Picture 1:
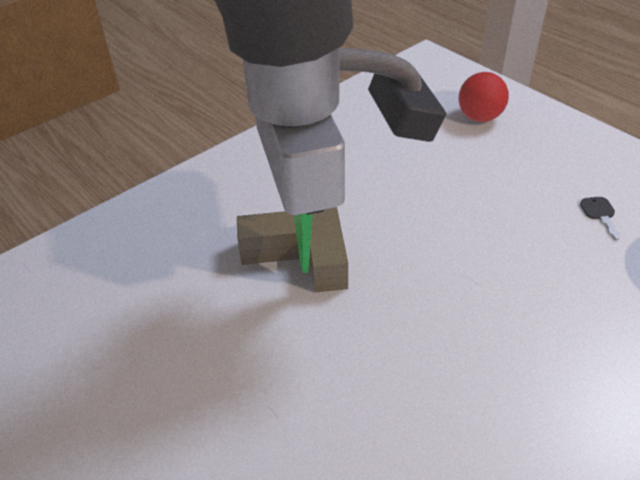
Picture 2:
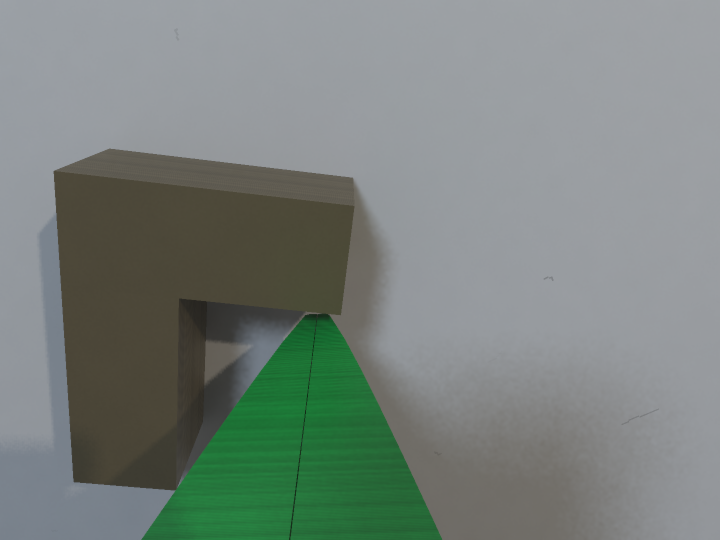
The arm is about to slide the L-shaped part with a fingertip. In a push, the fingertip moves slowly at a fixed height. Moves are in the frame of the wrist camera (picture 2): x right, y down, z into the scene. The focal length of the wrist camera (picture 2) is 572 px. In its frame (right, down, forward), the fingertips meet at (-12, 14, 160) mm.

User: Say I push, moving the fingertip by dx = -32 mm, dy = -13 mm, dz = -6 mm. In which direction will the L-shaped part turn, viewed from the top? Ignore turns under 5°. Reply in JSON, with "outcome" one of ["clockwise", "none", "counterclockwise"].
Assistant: {"outcome": "counterclockwise"}

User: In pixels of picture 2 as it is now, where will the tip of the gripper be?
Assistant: (198, 273)

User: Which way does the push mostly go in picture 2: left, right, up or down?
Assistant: left

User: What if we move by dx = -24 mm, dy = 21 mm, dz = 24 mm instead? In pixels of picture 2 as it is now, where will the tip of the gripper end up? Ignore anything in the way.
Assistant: (249, 379)

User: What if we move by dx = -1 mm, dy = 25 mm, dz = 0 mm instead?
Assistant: (314, 409)

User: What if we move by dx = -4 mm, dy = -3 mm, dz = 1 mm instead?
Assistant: (303, 309)
